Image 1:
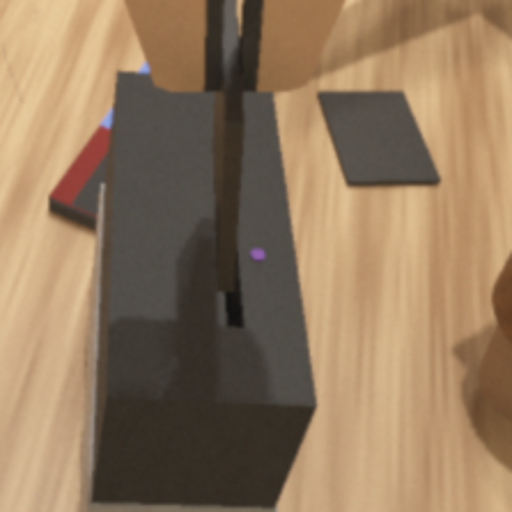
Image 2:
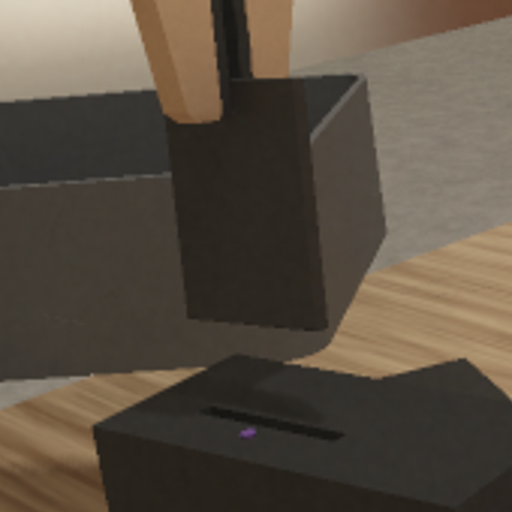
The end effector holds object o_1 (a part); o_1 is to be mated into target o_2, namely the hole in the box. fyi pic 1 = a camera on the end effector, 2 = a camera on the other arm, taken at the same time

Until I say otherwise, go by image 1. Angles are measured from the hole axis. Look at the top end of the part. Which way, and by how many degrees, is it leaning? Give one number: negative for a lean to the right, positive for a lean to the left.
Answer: +6°
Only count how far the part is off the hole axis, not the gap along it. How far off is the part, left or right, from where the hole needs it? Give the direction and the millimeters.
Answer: 2.3 mm left
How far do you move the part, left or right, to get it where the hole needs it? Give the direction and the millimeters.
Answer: 2.3 mm right
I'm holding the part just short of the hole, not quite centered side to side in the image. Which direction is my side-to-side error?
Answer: Leftward.
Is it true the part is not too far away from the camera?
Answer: Yes
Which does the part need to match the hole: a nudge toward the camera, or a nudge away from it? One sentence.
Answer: It needs a nudge away from the camera.
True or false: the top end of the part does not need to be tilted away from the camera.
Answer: False
